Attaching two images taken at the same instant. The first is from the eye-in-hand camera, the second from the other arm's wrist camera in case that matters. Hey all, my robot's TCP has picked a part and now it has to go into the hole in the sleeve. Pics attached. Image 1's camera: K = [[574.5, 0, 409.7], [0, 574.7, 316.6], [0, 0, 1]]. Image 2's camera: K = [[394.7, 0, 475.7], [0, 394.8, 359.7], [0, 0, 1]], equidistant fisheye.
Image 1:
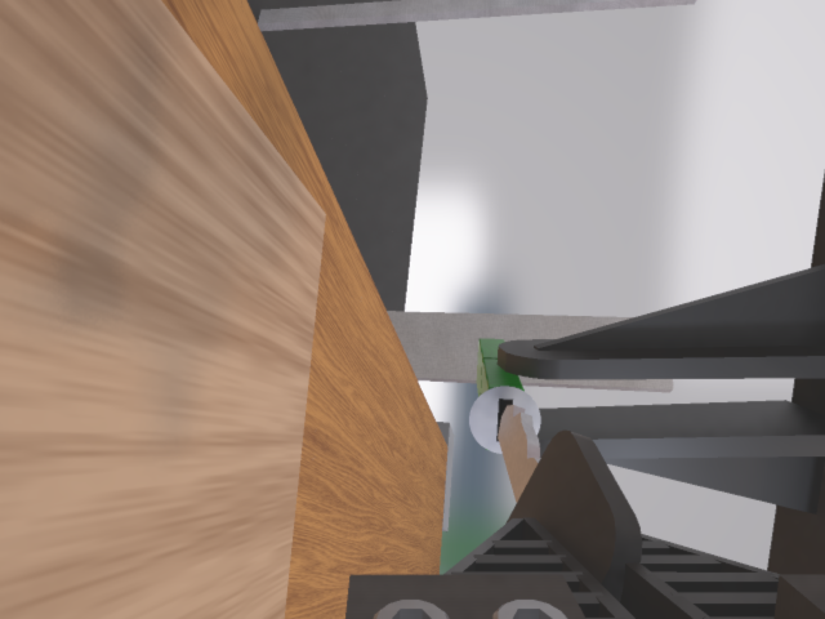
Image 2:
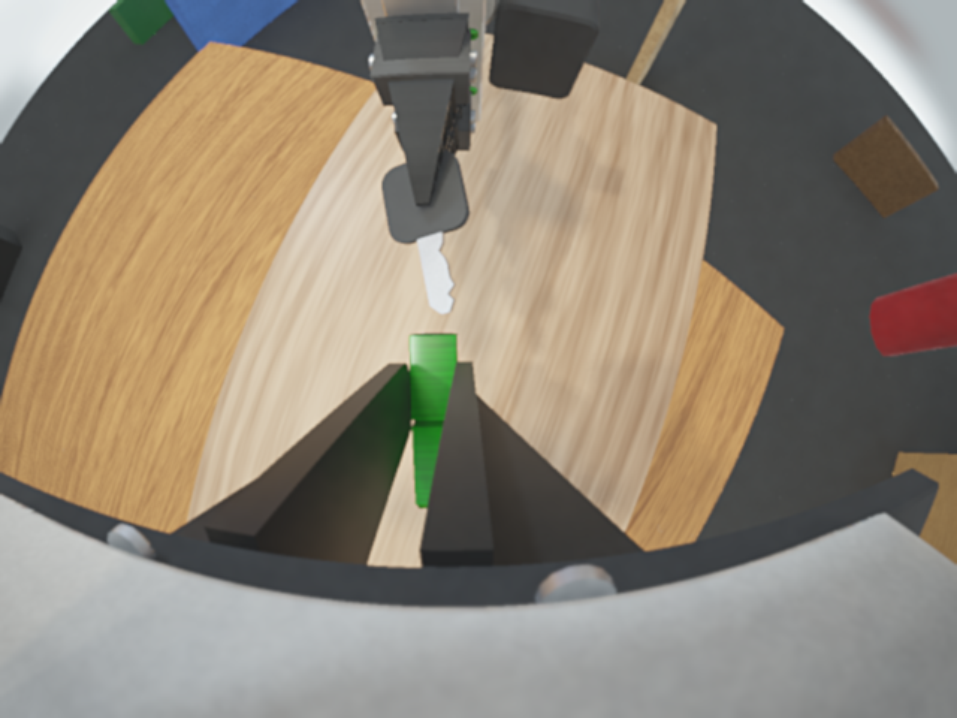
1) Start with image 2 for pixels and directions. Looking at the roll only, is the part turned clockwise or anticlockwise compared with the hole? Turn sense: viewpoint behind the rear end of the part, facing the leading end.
clockwise

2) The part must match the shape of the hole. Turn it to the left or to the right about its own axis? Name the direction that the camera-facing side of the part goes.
right

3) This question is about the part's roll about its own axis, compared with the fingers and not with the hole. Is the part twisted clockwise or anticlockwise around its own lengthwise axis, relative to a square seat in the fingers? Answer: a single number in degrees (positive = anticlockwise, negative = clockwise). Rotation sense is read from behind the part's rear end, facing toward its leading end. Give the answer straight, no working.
-19

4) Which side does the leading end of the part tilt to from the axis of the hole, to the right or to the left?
right

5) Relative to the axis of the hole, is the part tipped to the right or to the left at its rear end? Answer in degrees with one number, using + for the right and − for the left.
-11

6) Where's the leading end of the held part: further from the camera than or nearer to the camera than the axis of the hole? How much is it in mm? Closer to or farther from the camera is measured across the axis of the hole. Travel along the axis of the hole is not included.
0 mm

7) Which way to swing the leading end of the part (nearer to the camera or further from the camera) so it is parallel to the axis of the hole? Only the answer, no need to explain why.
nearer

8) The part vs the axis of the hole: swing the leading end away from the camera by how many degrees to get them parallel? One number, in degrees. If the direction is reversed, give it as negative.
-4

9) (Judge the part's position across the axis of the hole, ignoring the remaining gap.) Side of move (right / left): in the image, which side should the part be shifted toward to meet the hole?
Left

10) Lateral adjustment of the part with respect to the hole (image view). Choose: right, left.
Left
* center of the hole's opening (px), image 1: (504, 420)
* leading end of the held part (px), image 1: (509, 412)
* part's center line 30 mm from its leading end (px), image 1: (546, 518)
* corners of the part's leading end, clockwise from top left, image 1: (507, 405), (517, 409), (512, 420), (501, 416)
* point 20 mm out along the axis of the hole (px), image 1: (514, 461)
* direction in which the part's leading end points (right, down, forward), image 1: [-0.01, -0.34, 0.94]
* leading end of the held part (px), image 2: (446, 312)
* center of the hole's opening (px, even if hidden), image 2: (433, 335)
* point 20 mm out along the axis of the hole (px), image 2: (433, 267)
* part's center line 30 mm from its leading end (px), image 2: (427, 215)
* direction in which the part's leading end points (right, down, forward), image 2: [0.20, 0.98, 0.07]
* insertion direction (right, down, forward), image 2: [0.02, 1.00, -0.02]
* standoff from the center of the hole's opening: 6 mm
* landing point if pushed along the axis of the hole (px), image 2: (446, 334)
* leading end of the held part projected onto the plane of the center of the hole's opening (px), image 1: (506, 402)
